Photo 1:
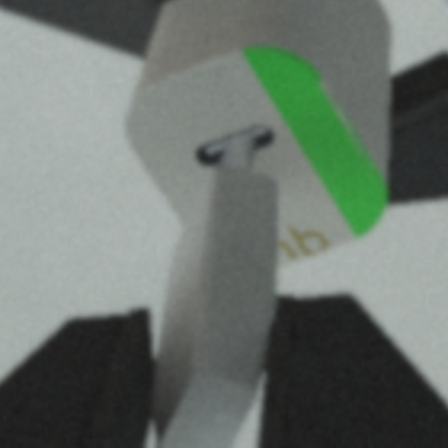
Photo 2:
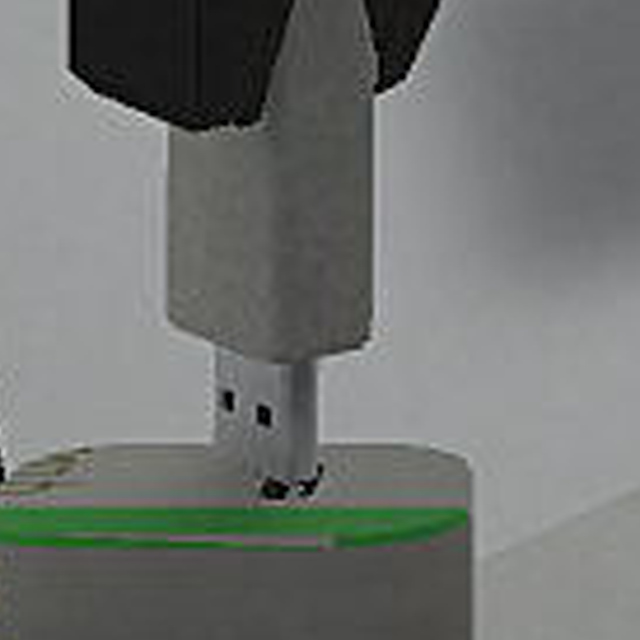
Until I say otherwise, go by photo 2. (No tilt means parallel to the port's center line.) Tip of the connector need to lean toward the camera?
Yes
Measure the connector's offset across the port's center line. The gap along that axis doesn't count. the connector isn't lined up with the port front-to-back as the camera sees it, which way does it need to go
forward, toward the camera
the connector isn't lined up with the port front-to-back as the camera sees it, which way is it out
back, away from the camera
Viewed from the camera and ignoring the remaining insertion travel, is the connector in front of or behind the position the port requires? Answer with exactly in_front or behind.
behind
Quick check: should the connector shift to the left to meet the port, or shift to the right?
It should shift to the right.
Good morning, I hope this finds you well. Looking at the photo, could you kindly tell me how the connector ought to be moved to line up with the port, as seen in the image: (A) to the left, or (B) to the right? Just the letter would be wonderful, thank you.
B
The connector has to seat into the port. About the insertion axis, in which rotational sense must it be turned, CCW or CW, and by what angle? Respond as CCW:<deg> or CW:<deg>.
CW:40
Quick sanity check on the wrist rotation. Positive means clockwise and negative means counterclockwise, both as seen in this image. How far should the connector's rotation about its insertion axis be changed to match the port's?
40°
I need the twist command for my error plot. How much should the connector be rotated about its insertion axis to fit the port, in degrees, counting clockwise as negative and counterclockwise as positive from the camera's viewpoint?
-40°
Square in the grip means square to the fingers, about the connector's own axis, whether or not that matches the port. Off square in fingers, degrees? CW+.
+28°
